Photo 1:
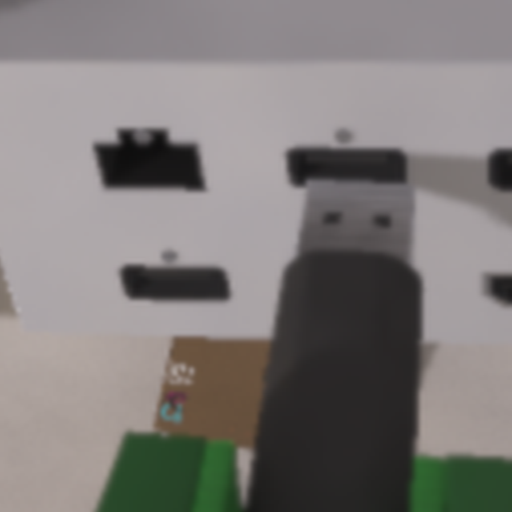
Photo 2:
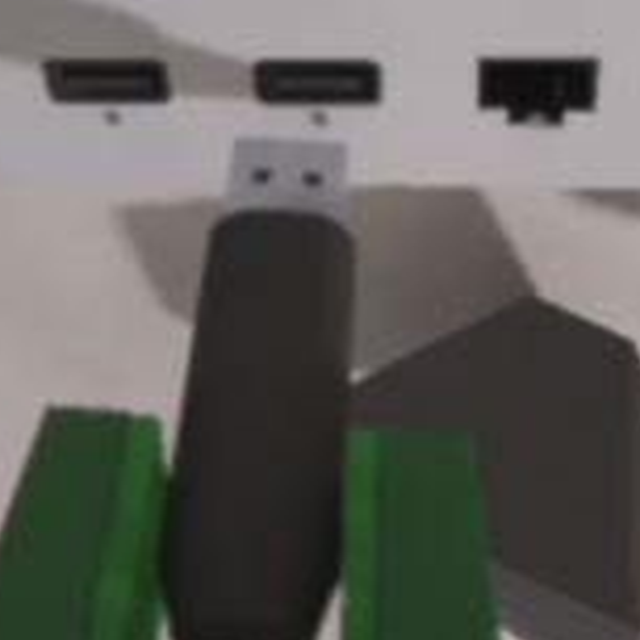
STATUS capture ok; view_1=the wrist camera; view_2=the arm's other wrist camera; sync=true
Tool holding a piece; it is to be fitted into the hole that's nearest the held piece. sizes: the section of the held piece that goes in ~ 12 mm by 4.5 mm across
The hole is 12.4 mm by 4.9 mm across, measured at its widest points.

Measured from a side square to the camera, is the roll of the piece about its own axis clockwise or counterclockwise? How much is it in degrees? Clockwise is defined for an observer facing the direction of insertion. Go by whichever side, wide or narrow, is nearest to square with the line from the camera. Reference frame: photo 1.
counterclockwise, 5°
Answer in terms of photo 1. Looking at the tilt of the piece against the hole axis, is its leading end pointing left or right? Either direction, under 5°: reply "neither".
neither
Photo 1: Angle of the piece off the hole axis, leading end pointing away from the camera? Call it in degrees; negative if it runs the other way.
0
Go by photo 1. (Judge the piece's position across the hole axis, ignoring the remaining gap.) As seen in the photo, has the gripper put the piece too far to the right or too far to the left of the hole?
It has put it too far to the right.
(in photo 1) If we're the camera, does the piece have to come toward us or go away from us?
away from us
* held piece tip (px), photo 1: (361, 195)
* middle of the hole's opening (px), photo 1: (346, 168)
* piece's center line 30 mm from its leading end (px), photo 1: (336, 435)
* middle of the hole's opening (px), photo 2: (317, 82)
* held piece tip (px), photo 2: (291, 153)
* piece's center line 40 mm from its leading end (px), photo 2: (254, 512)
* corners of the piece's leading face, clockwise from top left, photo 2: (235, 135), (348, 141), (347, 171), (236, 165)
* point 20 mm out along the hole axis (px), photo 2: (305, 222)
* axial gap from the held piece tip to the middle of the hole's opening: 7.5 mm
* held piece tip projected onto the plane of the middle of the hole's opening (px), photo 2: (296, 104)
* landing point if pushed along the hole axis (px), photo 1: (366, 148)
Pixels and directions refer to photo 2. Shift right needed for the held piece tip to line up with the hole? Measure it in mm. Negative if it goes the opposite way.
2.1
